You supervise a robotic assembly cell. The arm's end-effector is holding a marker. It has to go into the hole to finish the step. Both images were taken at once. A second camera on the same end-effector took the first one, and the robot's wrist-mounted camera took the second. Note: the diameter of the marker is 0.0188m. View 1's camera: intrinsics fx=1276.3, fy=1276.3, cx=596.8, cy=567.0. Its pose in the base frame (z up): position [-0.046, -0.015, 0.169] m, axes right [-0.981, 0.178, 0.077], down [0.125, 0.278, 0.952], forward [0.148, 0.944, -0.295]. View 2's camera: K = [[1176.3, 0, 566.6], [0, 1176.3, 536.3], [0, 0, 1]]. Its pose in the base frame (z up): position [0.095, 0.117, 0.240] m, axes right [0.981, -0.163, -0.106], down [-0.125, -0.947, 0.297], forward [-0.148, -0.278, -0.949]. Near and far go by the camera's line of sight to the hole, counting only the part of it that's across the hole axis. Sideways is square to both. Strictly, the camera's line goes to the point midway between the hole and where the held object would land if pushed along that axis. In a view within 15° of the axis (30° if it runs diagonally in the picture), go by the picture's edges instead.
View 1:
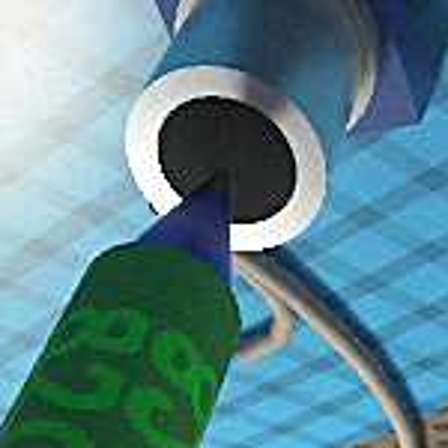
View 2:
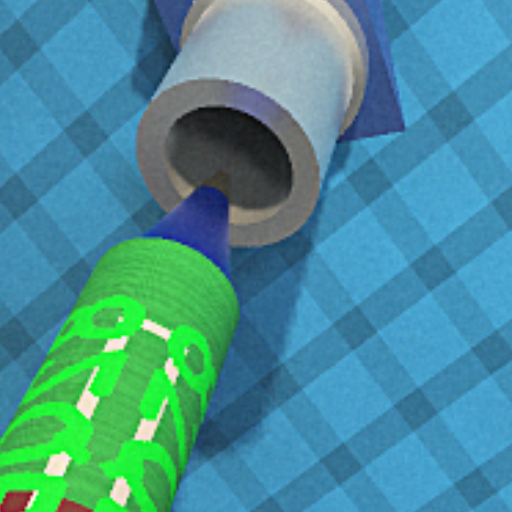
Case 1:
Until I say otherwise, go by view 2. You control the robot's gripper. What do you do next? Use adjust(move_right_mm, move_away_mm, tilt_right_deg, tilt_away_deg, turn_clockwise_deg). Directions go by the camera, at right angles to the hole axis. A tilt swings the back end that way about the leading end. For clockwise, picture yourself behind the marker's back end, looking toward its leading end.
adjust(0.2, 0.1, 0, 0, 0)
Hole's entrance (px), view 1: (227, 162)
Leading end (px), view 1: (223, 174)
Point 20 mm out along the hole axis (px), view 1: (193, 237)
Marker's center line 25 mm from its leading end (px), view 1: (179, 272)
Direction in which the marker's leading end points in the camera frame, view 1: [0.02, -0.71, 0.71]
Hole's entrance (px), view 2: (228, 167)
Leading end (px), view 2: (223, 175)
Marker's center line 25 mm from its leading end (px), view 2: (182, 266)
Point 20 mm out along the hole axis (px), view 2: (197, 236)
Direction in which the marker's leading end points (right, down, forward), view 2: [0.02, -0.71, 0.71]
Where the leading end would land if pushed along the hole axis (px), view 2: (227, 166)
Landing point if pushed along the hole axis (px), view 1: (228, 164)
